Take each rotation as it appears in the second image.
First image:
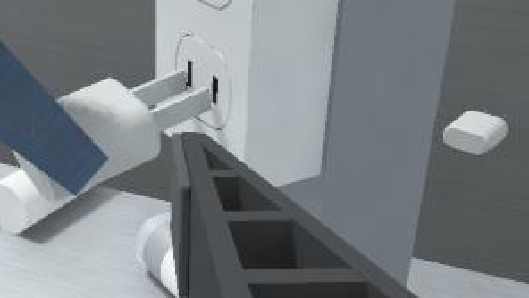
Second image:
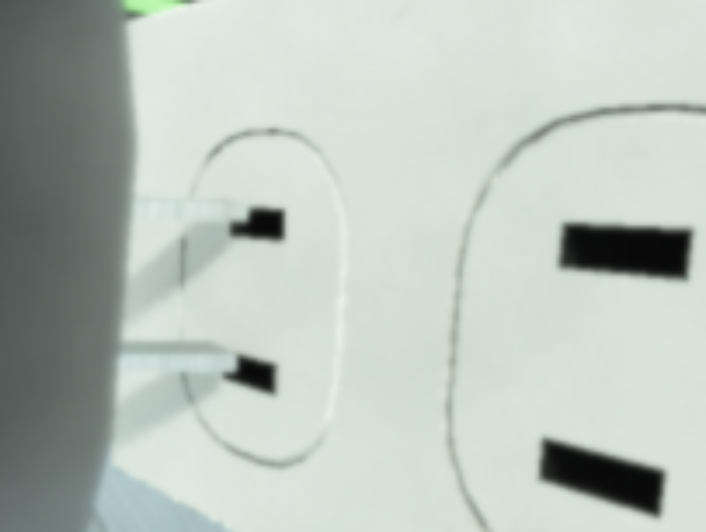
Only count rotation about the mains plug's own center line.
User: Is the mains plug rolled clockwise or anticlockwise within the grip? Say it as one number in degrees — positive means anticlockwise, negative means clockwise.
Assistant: -10.9
